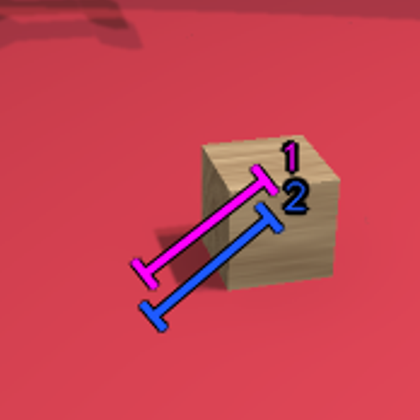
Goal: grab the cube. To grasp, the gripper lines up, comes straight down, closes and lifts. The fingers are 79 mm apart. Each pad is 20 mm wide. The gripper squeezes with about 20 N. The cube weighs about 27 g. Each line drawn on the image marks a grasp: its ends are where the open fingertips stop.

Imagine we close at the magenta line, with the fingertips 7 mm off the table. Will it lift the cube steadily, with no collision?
No
